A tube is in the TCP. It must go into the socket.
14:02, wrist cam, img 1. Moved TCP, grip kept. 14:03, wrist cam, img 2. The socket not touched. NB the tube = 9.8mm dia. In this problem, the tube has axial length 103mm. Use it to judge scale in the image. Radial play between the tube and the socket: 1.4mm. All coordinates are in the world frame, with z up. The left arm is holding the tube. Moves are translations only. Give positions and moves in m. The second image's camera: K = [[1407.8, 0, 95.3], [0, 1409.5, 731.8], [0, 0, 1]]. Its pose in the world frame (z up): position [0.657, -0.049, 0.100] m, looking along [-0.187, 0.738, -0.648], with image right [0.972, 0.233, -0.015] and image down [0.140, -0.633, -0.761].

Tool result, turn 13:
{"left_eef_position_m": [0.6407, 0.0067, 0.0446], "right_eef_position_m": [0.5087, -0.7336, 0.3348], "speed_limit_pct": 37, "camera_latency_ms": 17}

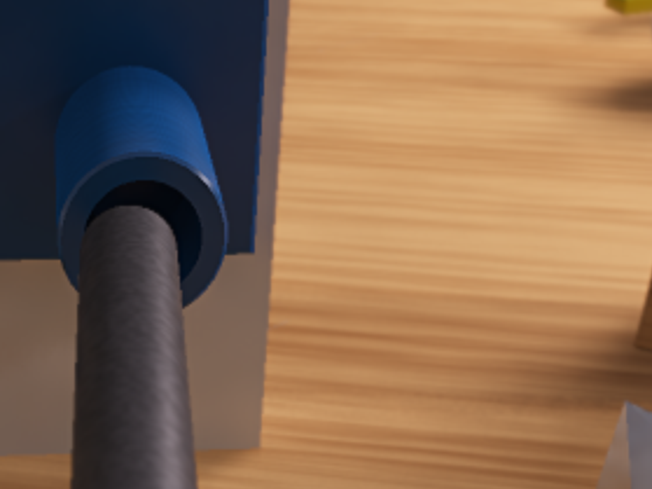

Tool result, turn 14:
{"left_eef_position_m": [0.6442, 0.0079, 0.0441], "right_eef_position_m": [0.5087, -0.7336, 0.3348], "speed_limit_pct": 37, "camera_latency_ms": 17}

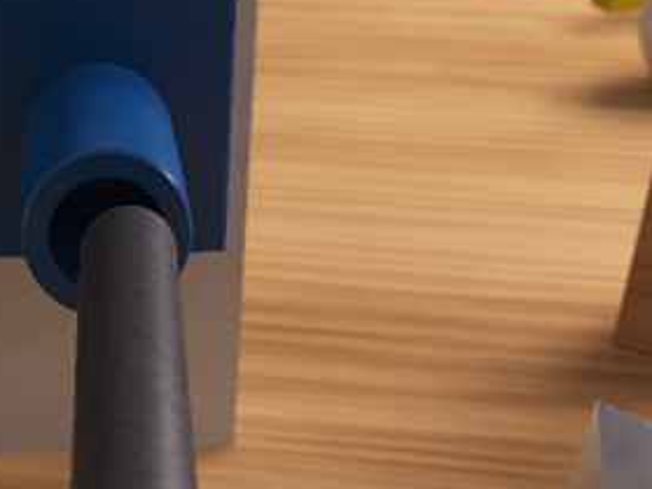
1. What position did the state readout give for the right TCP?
[0.5087, -0.7336, 0.3348]
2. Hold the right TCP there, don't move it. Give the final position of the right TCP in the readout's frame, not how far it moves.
[0.5087, -0.7336, 0.3348]
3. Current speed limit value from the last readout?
37%
